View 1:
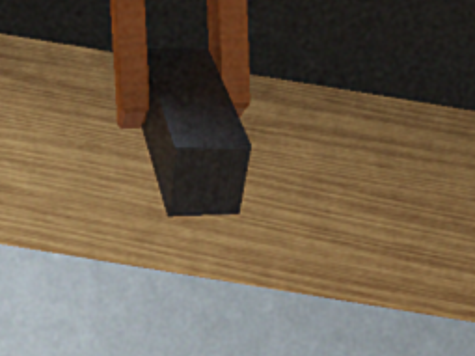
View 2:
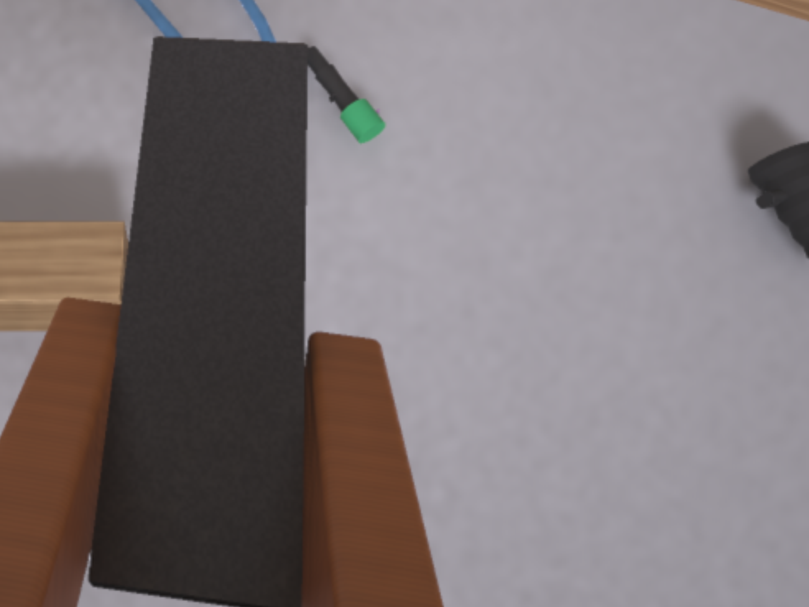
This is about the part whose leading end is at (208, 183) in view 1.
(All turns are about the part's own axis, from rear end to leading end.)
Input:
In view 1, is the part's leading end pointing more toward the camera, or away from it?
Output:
Toward
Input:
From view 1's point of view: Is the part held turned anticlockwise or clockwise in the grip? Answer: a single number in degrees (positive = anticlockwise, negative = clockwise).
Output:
-2
